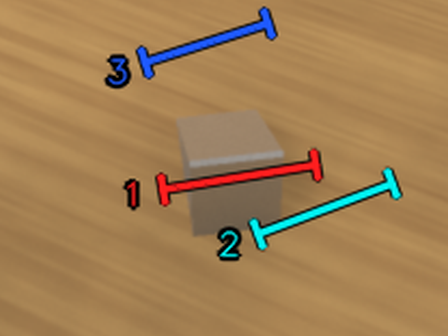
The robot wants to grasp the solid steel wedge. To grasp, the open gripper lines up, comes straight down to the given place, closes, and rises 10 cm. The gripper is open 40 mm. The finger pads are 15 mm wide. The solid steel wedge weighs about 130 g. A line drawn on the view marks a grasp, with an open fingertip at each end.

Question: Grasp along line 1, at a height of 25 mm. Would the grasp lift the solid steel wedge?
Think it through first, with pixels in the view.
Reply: Open fingertips: (163, 189) and (315, 165)
Way in: clear.
The fingers overlap it by 6 mm from their tips.
Width at the pads: 23 mm
Once gripped, the pads press on it head-on.
Weight: about 130 g
Center of mass: (228, 165), 12 mm horizontally from the middle of where it's gripped
The pads can hold that.
Answer: Yes
